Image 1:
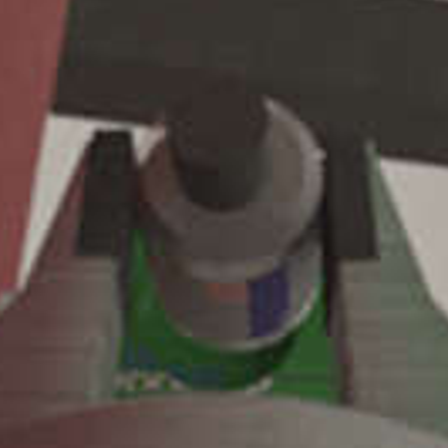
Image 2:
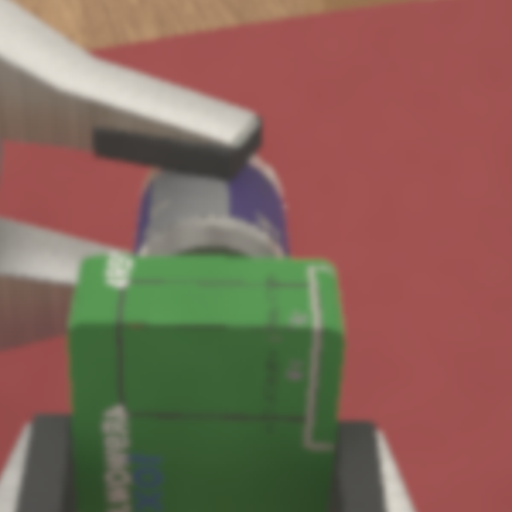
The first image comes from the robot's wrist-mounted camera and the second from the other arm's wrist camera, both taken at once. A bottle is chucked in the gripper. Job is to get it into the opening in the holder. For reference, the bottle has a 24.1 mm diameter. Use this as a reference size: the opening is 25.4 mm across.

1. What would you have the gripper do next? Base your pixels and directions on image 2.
Tilt the bottle's back end 3 deg to the near side, pivoting on its leading end. Move the bottle 0.0006 m left and 0.0026 m to the far side. Then guide it straight in.
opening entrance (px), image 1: (219, 316)
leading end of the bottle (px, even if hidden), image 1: (237, 277)
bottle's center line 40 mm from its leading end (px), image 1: (221, 148)
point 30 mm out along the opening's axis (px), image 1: (219, 239)
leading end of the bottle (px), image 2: (211, 306)
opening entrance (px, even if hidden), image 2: (205, 383)
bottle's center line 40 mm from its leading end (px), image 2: (211, 189)
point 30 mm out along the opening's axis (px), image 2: (207, 266)
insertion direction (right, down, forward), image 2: [-0.10, 0.66, -0.75]
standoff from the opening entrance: 0.0149 m
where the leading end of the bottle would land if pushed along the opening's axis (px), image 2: (210, 368)
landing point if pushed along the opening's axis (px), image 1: (235, 313)
